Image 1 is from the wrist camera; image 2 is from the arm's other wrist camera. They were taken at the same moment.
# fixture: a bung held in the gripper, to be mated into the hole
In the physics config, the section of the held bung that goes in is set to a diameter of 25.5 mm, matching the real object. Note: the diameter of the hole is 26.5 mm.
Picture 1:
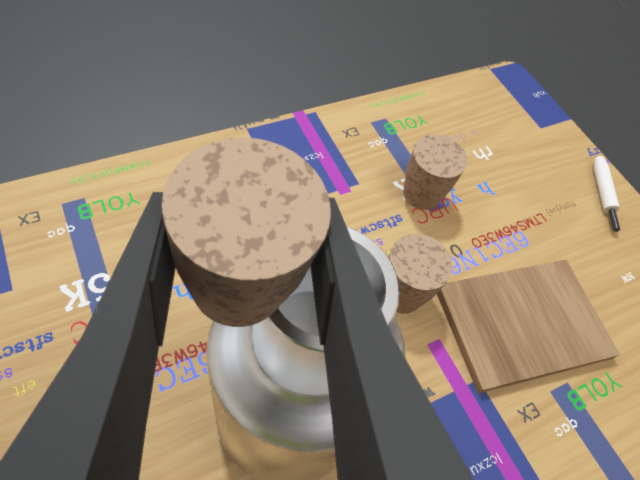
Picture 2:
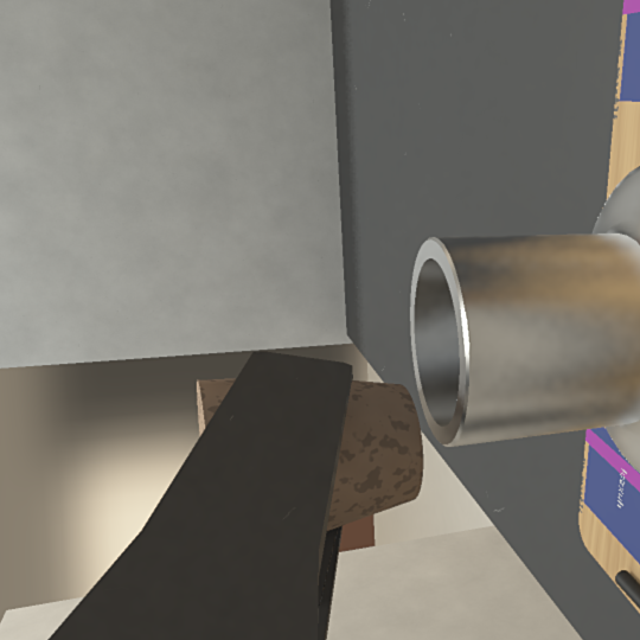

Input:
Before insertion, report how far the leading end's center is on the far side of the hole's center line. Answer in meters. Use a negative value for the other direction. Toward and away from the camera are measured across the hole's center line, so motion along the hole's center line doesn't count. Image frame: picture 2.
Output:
+0.0130
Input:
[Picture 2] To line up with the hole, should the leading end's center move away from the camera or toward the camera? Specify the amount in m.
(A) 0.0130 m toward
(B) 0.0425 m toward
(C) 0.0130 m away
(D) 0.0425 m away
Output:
A
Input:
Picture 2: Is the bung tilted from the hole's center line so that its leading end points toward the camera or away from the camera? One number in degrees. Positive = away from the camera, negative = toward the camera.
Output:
+4
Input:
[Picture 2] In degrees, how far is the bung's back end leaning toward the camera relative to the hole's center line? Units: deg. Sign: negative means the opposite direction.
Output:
+4
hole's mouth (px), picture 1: [328, 282]
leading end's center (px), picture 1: [238, 282]
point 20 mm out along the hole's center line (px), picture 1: [343, 235]
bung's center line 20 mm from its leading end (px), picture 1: [244, 237]
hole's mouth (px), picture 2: [434, 343]
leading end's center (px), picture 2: [404, 442]
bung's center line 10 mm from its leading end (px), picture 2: [346, 449]
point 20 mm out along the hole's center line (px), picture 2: [303, 352]
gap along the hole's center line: 0.0036 m
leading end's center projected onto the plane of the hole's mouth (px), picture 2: [424, 439]
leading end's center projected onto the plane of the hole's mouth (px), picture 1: [238, 289]
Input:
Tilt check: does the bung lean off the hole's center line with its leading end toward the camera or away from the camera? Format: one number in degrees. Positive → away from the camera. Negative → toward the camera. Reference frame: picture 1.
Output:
+3
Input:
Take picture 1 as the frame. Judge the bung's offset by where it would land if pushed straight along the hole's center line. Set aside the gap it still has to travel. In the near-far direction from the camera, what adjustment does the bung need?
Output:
Move it farther from the camera.
